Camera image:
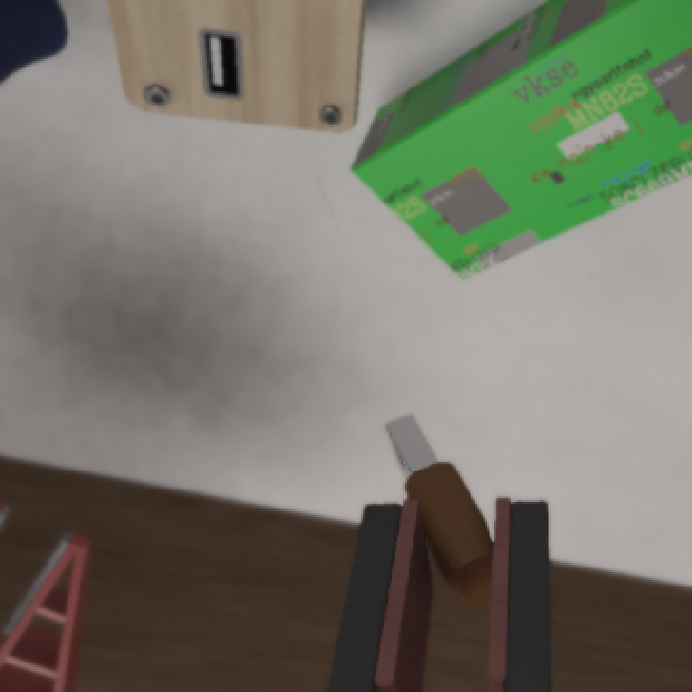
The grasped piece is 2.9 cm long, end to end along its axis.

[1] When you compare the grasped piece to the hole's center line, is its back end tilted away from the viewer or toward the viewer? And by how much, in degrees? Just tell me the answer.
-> 12° toward
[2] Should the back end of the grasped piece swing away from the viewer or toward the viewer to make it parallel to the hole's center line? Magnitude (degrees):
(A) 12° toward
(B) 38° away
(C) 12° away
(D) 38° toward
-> C
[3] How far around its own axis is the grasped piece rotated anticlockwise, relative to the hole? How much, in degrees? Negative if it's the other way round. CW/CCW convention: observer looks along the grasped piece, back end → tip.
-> 14
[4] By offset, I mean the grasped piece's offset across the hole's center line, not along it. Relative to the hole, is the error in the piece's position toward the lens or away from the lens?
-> Away from the lens
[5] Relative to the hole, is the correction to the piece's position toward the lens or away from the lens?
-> Toward the lens
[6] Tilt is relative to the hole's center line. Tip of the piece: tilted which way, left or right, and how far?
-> 13° to the left
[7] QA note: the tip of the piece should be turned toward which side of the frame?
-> Right
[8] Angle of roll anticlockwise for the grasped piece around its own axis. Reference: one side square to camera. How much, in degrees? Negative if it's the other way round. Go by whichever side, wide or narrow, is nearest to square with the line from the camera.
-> -7
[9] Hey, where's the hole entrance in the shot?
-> (222, 65)
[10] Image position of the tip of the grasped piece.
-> (405, 442)
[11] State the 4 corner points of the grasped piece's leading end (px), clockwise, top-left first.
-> (383, 422), (411, 412), (425, 459), (399, 470)
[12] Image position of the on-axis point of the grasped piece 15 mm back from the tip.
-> (442, 510)
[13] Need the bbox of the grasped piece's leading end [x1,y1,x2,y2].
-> [383, 412, 425, 470]
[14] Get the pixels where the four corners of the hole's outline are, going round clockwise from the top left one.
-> (204, 32), (235, 37), (238, 95), (209, 92)
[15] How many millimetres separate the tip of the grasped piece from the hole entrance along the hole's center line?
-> 83.3 mm
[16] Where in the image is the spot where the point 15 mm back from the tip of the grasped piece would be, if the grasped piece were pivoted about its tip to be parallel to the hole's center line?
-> (420, 526)
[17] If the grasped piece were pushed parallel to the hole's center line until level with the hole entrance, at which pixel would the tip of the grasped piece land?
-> (339, 74)
